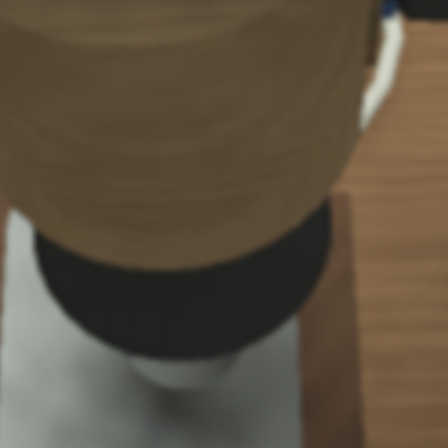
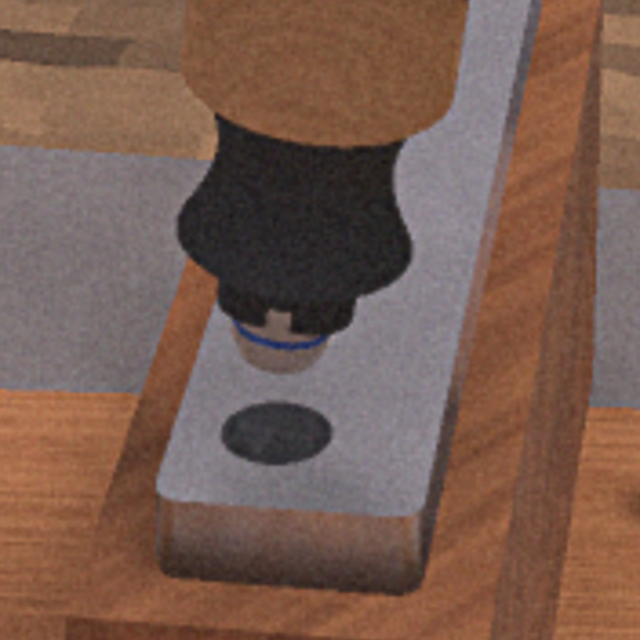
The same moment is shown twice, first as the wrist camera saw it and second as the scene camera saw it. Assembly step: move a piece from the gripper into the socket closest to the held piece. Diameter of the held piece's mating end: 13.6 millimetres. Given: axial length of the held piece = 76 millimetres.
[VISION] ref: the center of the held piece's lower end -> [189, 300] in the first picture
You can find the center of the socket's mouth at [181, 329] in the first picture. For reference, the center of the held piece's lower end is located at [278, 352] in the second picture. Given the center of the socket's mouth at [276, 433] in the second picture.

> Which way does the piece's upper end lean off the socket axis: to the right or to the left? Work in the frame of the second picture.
right

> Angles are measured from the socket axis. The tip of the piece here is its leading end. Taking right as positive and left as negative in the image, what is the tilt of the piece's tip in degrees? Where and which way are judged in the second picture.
-7°

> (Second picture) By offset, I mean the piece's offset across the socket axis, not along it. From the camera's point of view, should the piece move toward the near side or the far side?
Toward the near side.

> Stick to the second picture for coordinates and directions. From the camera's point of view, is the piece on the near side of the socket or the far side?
The far side.

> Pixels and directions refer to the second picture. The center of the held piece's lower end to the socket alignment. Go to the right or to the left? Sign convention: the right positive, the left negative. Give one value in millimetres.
-0.3

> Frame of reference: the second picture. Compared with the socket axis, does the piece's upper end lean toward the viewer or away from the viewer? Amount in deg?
toward, 1°
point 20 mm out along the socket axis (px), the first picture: [195, 251]
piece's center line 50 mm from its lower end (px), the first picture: [161, 47]
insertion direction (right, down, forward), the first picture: [-0.01, 0.51, 0.86]
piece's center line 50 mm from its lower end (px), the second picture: [324, 22]
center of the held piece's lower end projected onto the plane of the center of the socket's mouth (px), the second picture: [279, 426]
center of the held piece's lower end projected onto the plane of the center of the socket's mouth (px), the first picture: [181, 342]
